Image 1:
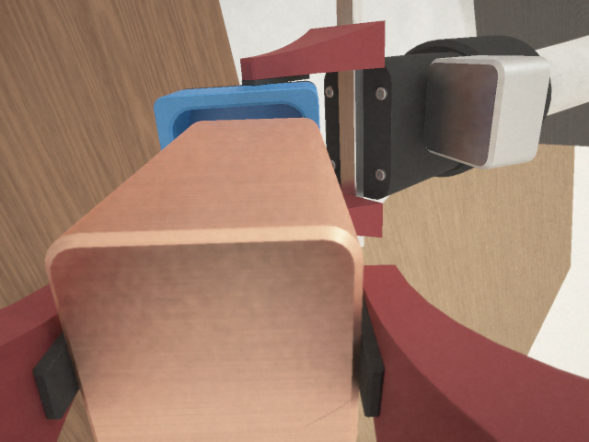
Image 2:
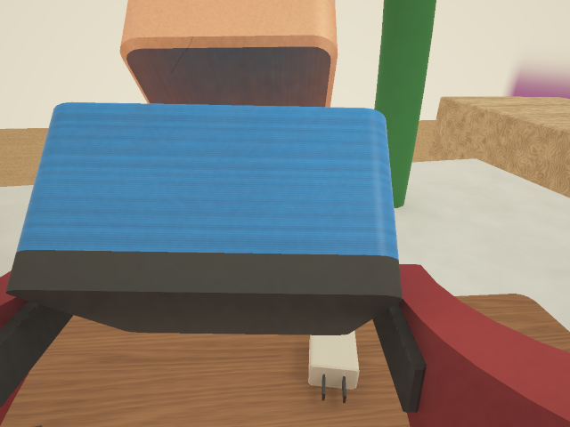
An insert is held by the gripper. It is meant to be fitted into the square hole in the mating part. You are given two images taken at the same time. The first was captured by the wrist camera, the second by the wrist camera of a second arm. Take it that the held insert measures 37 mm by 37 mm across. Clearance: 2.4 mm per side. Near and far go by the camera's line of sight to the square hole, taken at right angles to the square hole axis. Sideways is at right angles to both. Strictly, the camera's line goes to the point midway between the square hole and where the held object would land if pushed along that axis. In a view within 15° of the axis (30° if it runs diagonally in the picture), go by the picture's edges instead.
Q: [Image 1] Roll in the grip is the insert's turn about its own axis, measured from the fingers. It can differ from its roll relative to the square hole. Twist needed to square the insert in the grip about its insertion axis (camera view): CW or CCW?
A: CW
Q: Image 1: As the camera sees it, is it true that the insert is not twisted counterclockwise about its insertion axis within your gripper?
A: No
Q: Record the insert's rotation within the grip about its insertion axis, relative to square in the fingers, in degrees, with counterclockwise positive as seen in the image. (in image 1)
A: +2°
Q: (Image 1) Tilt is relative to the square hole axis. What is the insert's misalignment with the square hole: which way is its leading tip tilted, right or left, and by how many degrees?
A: Left, 2 degrees
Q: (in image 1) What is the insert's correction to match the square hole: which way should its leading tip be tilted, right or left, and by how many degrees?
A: Right, 2 degrees
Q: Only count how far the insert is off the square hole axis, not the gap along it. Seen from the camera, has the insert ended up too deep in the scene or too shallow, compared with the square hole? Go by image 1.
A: Too shallow
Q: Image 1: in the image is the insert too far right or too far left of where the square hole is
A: too far right
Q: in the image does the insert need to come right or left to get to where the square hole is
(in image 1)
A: left
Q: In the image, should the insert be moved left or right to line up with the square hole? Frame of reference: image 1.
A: Left
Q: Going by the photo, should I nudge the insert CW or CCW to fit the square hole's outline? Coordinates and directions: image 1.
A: Nudge it 2° CCW.
